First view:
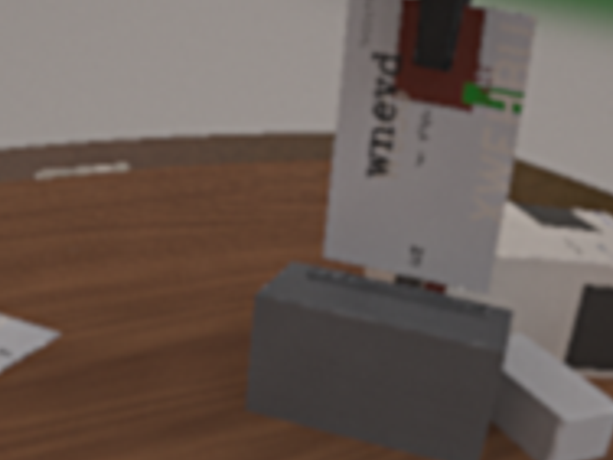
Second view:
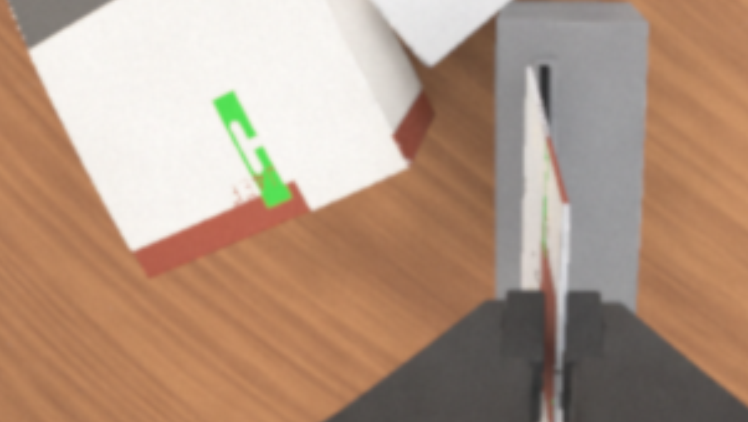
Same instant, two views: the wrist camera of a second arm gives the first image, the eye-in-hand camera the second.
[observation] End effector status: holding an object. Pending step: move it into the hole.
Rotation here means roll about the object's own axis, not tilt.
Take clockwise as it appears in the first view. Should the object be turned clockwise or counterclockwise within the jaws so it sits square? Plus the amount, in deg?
counterclockwise, 1°
